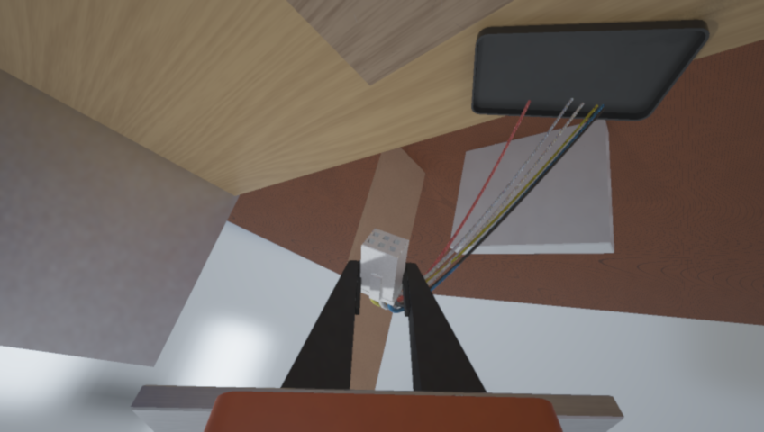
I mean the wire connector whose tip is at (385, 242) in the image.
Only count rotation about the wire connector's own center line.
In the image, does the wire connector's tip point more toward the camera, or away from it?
Toward

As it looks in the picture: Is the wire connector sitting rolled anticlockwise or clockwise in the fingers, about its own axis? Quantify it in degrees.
Clockwise, 26 degrees

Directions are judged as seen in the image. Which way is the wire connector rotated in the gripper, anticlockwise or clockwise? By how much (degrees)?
Clockwise, 26 degrees
